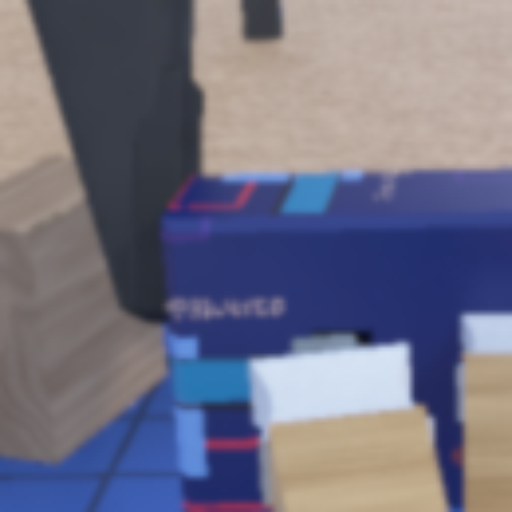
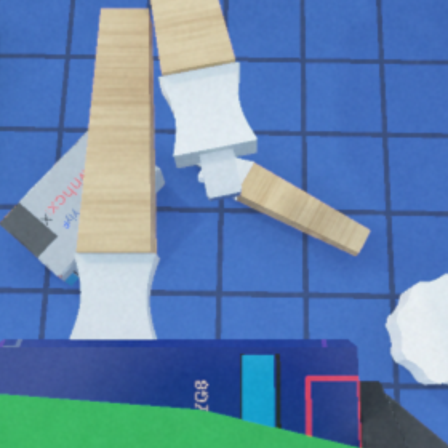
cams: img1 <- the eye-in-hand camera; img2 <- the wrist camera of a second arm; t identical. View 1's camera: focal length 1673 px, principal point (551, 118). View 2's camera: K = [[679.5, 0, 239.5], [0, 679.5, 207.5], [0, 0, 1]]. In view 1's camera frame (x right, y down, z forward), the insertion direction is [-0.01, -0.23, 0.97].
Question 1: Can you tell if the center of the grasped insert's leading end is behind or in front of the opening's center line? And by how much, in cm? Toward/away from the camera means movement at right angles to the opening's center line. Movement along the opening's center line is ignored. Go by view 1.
0.73 cm in front
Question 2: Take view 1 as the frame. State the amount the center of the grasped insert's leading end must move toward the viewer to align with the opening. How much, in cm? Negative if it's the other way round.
-0.73
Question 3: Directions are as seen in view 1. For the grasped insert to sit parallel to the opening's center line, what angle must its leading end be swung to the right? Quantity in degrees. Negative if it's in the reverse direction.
13
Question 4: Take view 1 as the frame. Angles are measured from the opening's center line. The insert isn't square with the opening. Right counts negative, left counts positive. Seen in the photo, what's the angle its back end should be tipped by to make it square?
13°
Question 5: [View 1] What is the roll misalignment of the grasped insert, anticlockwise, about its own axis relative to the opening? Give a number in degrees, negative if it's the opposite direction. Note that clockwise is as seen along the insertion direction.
0
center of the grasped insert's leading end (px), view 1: (323, 346)
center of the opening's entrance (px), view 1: (341, 344)
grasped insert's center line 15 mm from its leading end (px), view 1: (342, 436)
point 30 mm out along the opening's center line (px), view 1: (298, 491)
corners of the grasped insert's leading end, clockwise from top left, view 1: (295, 339), (349, 333), (350, 353), (296, 359)
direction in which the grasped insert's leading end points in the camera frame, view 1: [-0.22, -0.29, 0.93]
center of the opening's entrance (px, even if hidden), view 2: (232, 341)
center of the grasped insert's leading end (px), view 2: (225, 196)
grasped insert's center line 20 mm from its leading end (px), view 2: (198, 71)
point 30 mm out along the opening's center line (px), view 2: (233, 142)
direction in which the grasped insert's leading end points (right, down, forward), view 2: [0.21, 0.93, -0.29]
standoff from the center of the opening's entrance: 1.96 cm
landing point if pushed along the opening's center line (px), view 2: (224, 339)
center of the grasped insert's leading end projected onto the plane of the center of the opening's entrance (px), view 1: (349, 267)
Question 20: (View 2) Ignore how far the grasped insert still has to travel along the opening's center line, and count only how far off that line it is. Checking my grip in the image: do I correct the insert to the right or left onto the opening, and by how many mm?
Right, 1.1 mm
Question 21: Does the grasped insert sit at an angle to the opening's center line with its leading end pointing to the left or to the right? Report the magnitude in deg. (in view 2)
12° right
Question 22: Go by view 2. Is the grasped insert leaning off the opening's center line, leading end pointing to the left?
no
